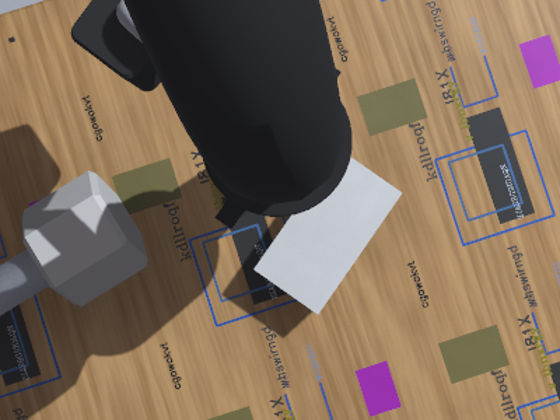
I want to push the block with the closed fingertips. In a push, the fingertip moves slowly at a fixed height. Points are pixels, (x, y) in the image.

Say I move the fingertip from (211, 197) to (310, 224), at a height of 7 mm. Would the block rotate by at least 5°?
No.
